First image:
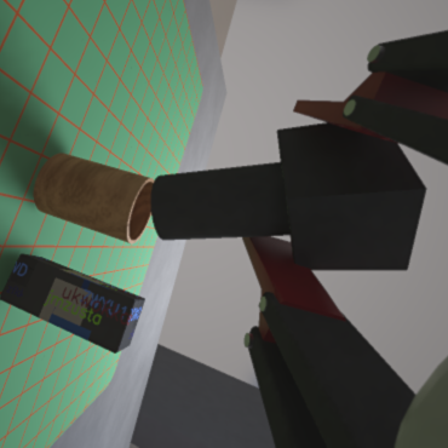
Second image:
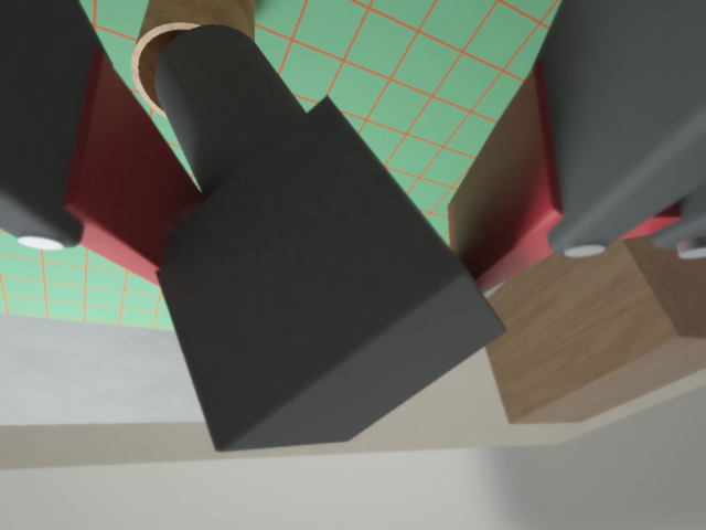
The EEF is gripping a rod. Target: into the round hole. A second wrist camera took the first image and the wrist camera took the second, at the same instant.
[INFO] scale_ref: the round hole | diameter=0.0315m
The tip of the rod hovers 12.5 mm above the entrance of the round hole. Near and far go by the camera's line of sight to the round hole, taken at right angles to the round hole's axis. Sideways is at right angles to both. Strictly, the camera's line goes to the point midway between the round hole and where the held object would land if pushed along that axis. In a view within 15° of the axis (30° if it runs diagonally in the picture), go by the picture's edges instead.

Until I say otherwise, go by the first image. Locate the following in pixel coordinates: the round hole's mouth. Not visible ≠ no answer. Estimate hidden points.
(142, 210)

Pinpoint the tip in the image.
(163, 207)

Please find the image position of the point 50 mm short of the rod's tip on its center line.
(271, 199)

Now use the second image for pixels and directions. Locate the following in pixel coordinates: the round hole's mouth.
(195, 81)

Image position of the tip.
(214, 82)

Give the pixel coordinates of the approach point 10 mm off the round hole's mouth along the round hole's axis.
(192, 101)

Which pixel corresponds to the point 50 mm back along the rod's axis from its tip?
(285, 203)

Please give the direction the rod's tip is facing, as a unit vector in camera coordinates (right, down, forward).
[-0.47, -0.74, 0.49]

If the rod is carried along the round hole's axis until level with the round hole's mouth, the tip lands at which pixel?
(216, 57)

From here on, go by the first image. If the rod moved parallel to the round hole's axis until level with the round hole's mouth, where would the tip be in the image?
(139, 199)

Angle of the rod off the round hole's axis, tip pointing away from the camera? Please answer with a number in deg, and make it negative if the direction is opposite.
+8

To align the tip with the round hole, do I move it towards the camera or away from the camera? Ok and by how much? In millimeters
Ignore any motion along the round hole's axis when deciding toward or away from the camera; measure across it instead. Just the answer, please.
Away, 9.8 mm

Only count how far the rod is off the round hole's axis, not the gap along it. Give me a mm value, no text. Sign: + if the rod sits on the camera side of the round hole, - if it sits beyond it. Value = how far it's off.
9.8

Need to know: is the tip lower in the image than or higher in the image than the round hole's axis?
Higher

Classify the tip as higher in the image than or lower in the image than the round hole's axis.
Higher

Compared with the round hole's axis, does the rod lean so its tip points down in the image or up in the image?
Down

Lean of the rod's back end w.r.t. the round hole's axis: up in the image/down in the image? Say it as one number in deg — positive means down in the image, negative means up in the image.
-20

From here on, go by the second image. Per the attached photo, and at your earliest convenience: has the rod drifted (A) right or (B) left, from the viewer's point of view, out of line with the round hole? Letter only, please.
A

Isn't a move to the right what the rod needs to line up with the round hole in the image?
No
